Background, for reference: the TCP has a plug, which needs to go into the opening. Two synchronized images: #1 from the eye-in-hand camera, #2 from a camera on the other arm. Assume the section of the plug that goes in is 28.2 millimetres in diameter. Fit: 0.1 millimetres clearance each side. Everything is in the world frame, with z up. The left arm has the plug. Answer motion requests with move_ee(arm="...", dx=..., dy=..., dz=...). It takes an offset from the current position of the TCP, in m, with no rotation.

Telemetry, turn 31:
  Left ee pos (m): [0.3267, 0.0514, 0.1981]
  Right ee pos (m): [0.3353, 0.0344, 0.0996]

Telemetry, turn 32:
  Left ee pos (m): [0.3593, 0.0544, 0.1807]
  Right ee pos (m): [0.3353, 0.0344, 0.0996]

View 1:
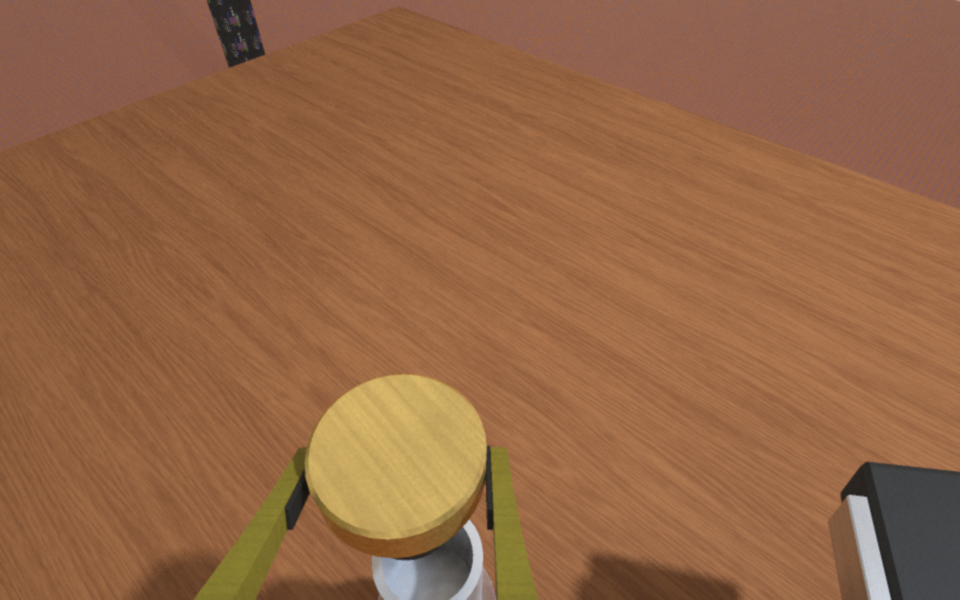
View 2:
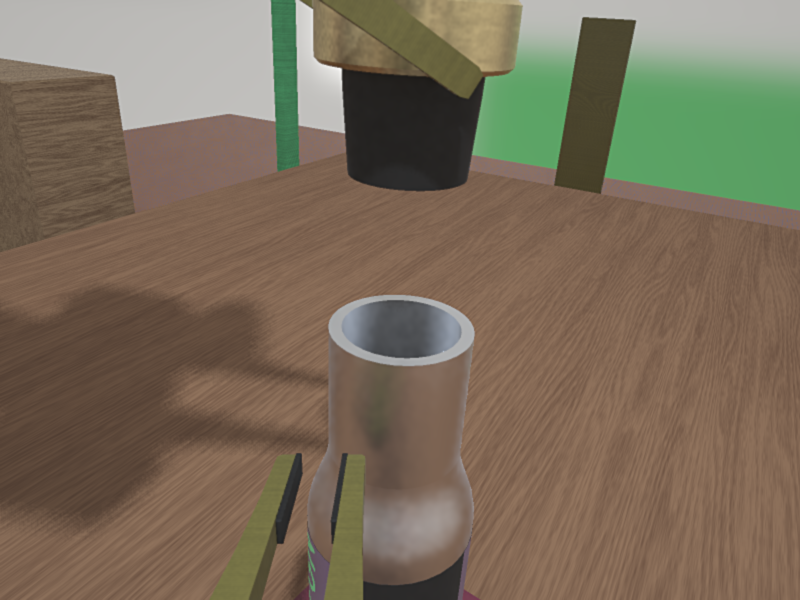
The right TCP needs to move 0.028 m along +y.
move_ee(arm="right", dx=0.0000, dy=0.0280, dz=0.0000)
